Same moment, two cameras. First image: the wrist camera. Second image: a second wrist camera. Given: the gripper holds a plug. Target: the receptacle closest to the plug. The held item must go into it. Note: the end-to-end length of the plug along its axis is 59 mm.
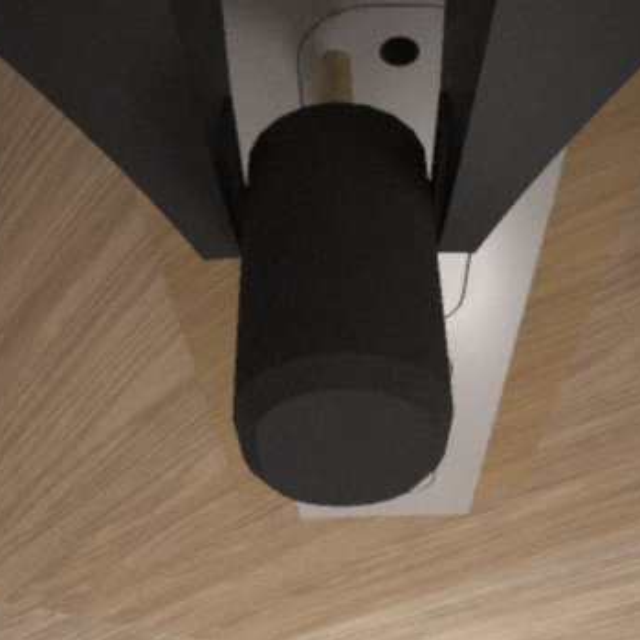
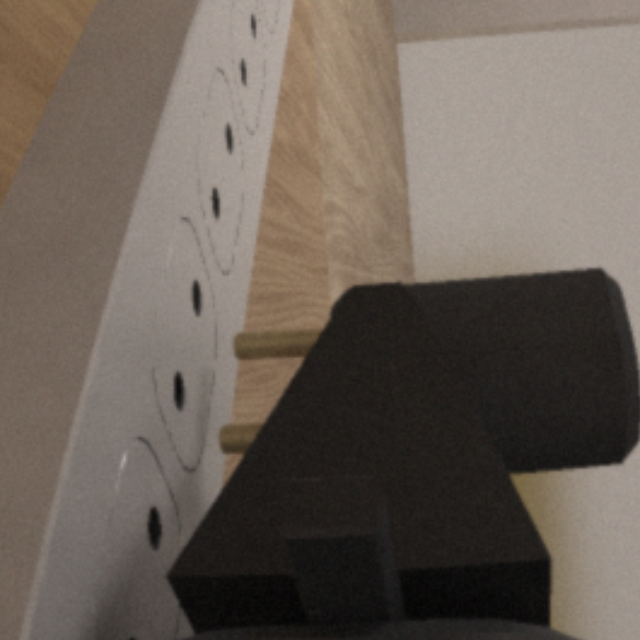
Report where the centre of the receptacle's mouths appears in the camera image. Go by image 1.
(398, 100)
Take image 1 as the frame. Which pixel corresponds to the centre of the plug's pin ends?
(336, 110)
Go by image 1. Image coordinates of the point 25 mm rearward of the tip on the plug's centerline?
(338, 224)
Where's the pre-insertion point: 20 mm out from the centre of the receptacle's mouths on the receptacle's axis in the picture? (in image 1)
(406, 184)
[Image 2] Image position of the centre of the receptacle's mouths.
(188, 343)
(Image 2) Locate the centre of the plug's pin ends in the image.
(228, 391)
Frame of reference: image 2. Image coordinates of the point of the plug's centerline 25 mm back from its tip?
(394, 381)
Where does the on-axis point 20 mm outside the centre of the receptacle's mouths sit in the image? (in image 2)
(323, 335)
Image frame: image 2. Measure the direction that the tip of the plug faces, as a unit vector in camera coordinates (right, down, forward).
[-0.99, 0.08, 0.06]
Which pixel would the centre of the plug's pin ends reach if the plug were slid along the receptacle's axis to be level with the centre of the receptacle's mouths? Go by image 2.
(200, 392)
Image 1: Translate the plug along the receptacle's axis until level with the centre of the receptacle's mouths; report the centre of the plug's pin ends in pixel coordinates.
(335, 94)
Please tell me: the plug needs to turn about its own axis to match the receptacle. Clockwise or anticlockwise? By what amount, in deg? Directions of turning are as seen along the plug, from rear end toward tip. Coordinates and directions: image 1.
1° anticlockwise
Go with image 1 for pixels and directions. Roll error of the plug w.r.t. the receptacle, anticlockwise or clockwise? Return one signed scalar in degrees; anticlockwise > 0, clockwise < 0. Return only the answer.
-1
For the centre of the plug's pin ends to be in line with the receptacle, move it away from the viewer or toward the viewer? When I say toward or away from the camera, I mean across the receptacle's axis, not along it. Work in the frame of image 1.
away
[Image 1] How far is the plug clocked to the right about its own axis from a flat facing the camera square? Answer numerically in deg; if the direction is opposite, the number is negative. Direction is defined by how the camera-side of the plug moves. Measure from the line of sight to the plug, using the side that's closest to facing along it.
0
